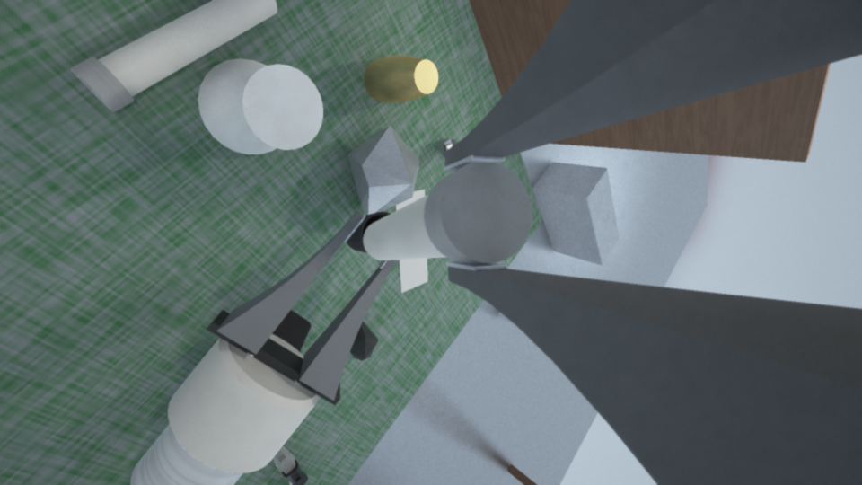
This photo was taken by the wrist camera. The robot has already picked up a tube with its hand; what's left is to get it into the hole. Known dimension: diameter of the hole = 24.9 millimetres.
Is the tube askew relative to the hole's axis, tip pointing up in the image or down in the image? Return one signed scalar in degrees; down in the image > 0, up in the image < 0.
4

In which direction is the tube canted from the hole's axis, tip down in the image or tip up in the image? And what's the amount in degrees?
Down, 4°

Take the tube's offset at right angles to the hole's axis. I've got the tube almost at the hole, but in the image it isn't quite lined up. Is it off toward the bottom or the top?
bottom

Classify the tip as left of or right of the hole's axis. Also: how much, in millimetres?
Left, 2 mm

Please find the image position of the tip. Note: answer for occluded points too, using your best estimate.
(382, 240)

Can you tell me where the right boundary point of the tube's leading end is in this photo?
(400, 240)

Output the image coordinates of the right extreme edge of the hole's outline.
(401, 233)

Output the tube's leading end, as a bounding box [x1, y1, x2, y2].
[364, 222, 400, 258]

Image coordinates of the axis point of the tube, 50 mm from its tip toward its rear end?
(406, 234)

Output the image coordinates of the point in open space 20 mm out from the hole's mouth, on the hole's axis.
(390, 233)

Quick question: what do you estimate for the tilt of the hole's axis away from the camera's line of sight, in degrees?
13°

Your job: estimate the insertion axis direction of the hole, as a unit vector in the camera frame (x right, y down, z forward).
[-0.35, 0.01, 0.94]

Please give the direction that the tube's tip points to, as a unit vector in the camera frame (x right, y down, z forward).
[-0.34, 0.08, 0.94]

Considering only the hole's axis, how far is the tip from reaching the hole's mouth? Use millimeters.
Can't tell exactly when looking along the axis: probably 4 to 30 mm. A look from the side would settle it.

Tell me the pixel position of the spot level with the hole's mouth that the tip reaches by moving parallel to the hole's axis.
(379, 240)

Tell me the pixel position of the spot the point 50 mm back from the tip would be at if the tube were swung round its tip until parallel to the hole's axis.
(407, 241)
